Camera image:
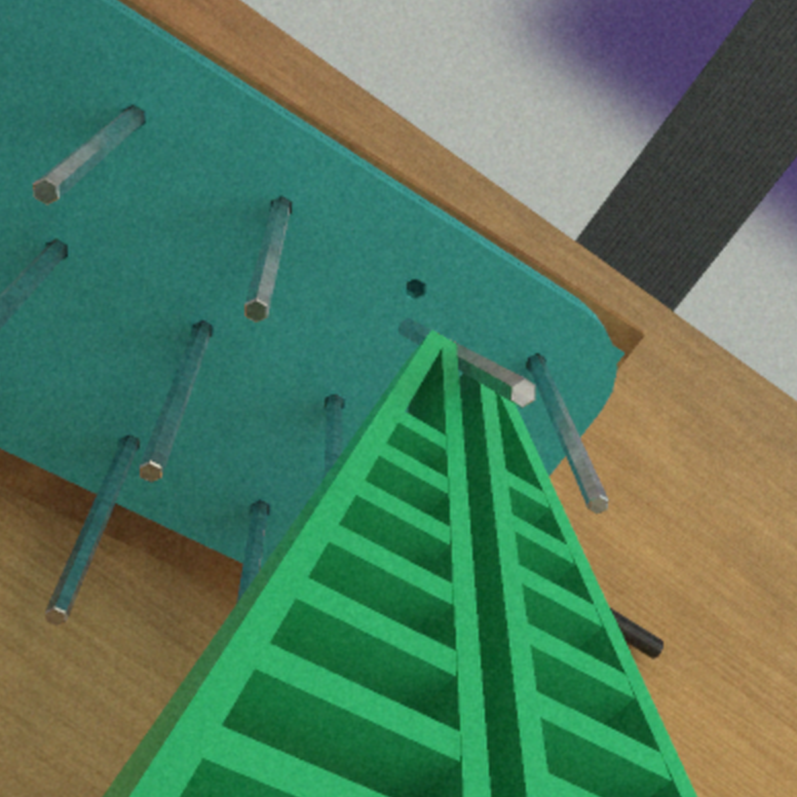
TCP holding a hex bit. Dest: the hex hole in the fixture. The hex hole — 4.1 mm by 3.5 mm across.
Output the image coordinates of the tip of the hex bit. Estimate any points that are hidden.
(407, 328)
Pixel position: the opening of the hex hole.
(415, 289)
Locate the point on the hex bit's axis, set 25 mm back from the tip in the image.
(449, 351)
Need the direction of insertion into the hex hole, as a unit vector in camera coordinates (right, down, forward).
[-0.11, -0.38, 0.92]
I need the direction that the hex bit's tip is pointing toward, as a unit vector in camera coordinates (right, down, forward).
[-0.29, -0.12, 0.95]
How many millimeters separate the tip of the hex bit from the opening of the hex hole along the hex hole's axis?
24.1 mm
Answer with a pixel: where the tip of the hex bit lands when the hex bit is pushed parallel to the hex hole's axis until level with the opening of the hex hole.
(399, 278)
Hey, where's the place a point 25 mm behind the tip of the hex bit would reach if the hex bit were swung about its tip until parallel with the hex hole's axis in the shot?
(418, 397)
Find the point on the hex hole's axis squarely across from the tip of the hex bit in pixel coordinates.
(424, 340)
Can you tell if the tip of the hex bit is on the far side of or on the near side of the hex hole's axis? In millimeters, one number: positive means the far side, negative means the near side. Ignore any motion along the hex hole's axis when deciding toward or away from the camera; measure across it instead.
-2.7
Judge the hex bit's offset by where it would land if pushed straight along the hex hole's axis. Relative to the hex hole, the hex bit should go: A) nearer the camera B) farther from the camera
B
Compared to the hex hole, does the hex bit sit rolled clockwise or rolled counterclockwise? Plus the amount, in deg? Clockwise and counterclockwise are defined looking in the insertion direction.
Can't tell exactly from this view: somewhere between 10° clockwise and 19° counterclockwise. A closer look or another angle would help.
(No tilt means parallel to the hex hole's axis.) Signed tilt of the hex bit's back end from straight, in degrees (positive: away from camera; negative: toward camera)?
-13°
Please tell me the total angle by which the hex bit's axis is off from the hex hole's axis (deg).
18°
